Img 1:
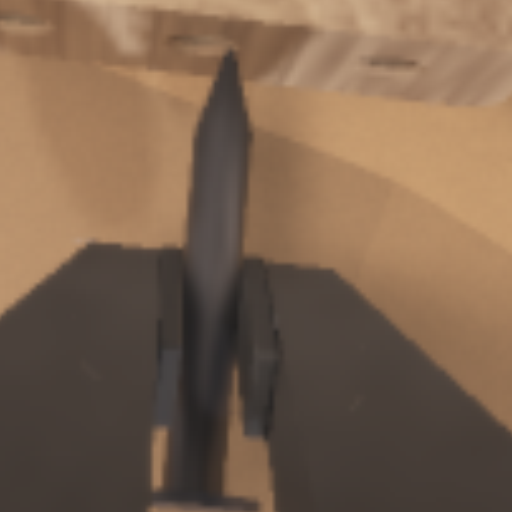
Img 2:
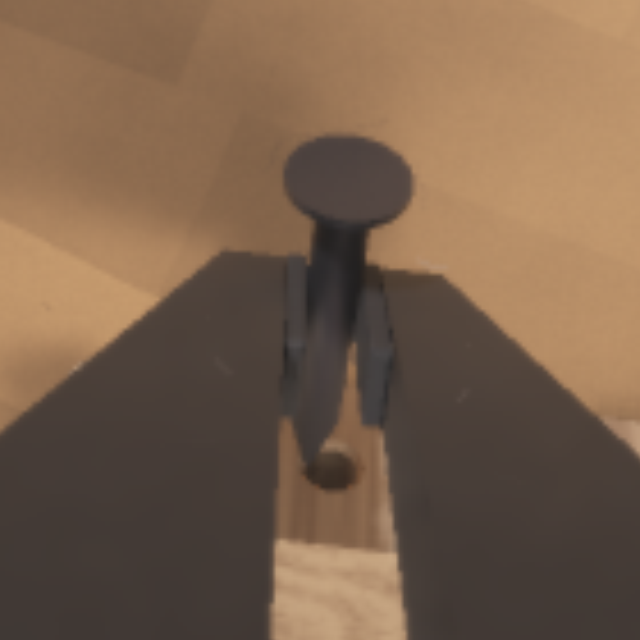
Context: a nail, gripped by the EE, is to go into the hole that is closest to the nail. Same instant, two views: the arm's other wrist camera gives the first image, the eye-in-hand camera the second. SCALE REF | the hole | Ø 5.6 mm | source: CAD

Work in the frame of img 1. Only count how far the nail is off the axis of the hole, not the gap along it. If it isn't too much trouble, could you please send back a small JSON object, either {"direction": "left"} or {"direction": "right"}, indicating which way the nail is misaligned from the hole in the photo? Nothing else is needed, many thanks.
{"direction": "right"}
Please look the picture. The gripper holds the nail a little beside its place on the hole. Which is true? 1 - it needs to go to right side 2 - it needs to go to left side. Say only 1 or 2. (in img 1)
2
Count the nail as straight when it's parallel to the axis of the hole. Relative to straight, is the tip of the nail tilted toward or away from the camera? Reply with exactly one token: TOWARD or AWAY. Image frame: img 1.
AWAY
